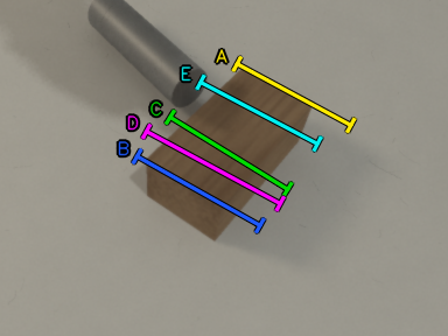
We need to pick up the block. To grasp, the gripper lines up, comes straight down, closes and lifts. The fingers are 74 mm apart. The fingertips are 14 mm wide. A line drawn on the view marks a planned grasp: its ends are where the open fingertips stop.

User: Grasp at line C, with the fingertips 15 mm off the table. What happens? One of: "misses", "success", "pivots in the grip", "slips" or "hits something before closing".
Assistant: success
